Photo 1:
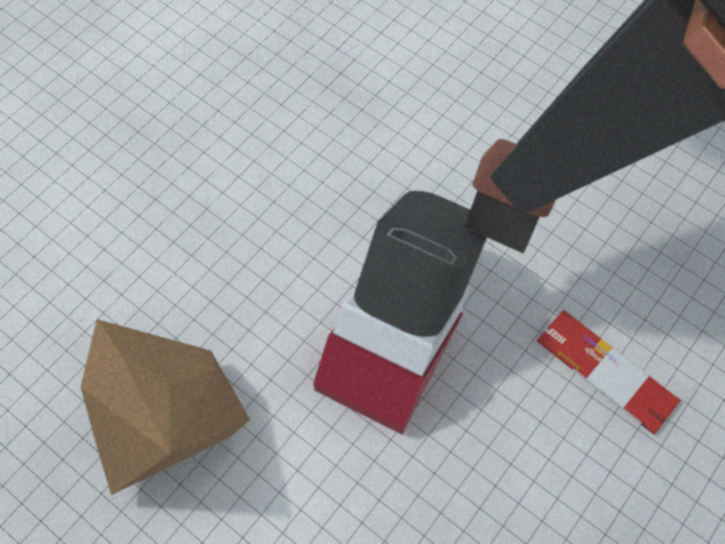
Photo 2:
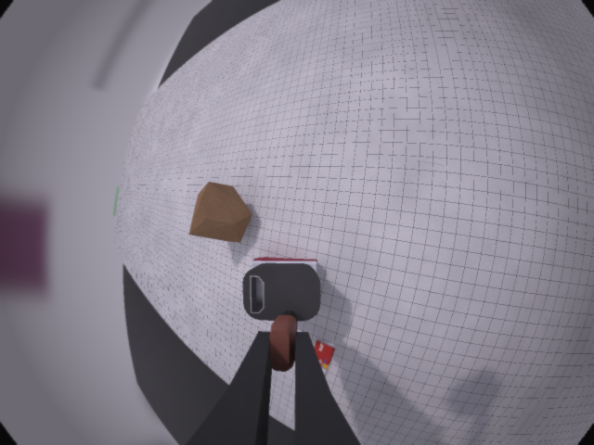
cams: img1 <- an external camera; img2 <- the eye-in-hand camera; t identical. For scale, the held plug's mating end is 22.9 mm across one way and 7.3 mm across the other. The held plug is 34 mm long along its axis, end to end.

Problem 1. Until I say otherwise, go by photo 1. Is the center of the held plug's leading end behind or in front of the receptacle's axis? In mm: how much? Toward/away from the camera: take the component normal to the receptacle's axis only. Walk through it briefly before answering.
Photo 1: tip at [496, 235], receptacle at [423, 244]
Photo 2: tip at [291, 327], receptacle at [257, 295]
Let g be the gap along the axis, d the offset away from photo 1's camera, and s the offset to the right in photo 1
s ≈ 22.5 mm
In photo 1 it looks 11.6 mm out along the axis: 0.87 g + 0.49 d - 0.02 s = 11.6
In photo 2 it looks 3.5 mm out along the axis: 0.29 g - 0.67 d + 0.69 s = 3.5
Solving: g = 3.0 mm, d = 19.2 mm
=> behind, 19.2 mm

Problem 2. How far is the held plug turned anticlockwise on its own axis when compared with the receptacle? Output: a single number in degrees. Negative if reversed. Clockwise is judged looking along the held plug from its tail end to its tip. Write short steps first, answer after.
Across its tip, its midline runs from [466, 222] to [526, 248]
Matched to the receptacle, that would run from [466, 222] to [526, 248]
So it's rolled about 0°
=> 0

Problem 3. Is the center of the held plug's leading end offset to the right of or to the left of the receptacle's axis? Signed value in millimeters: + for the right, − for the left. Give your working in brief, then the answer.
Tip at [496, 235], receptacle at [423, 244]
Gap along the axis ≈ 3.2 mm
Pushed straight in, it lands at [493, 243]
Its miss has a component of 64.6 px to the right
Scale that way ≈ 2.87 px/mm
Offset = 64.6 / 2.87 = 22.5 mm
=> +22.5

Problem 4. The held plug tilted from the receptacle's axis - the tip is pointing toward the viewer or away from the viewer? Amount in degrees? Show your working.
If it were straight, the held plug would be seen about 63° from end-on
It's seen about 55° from end-on
Its tail end leans 63 - 55 = 8° toward the viewer, so its tip points away from the viewer
=> away, 8 degrees

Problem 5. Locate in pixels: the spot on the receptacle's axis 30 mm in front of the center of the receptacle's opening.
[451, 167]

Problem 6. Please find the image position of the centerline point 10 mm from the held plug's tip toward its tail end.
[504, 213]

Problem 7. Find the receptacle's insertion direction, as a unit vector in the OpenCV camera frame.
[-0.26, 0.80, 0.53]

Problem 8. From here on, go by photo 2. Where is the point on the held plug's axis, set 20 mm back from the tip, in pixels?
[285, 340]

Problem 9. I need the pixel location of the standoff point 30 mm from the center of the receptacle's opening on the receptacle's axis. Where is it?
[246, 308]

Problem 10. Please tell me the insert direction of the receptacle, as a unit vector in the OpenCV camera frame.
[0.00, 0.10, 0.99]

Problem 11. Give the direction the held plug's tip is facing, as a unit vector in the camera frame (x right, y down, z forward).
[0.15, 0.11, 0.98]

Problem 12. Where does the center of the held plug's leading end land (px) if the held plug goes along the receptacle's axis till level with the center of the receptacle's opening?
[291, 325]

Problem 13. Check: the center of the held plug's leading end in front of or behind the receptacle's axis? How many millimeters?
behind, 12.2 mm

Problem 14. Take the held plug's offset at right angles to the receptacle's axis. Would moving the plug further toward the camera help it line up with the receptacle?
Yes
